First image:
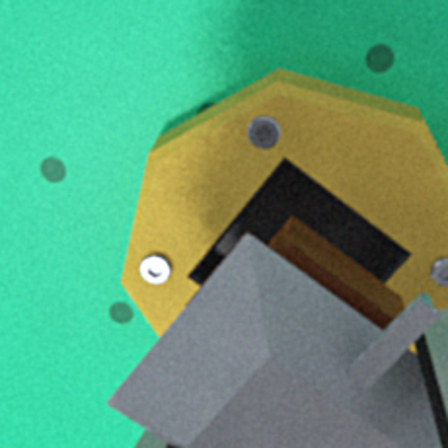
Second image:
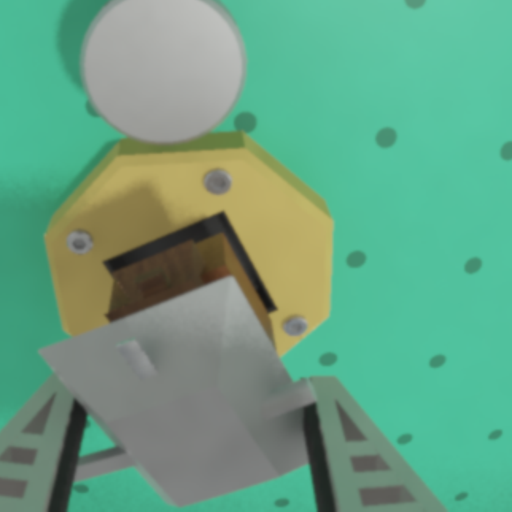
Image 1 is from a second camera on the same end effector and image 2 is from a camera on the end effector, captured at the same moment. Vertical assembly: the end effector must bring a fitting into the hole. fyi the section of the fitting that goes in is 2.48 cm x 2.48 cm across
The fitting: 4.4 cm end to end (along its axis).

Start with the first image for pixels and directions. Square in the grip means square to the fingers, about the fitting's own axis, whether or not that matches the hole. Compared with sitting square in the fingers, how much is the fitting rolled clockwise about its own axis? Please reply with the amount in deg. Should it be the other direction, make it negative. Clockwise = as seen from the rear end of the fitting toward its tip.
-27
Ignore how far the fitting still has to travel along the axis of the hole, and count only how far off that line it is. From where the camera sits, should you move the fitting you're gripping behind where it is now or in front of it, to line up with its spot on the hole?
In front
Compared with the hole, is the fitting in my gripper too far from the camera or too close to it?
It's too far from the camera.
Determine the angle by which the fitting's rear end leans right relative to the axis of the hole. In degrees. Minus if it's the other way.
0
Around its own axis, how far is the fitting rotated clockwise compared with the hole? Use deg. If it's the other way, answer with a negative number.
0
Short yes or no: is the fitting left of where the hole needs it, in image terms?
No
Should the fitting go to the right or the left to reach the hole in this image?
The left
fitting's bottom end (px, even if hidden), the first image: (303, 303)
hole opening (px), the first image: (298, 265)
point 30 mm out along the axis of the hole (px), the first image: (295, 345)
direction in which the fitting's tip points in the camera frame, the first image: [0.04, -0.44, 0.90]
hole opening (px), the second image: (192, 287)
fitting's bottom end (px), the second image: (194, 296)
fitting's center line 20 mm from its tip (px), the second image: (195, 357)
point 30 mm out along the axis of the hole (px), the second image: (192, 376)
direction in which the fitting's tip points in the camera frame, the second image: [-0.01, -0.34, 0.94]
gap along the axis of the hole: 8.8 mm
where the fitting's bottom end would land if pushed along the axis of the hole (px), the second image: (194, 274)
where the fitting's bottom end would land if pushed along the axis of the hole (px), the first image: (304, 282)
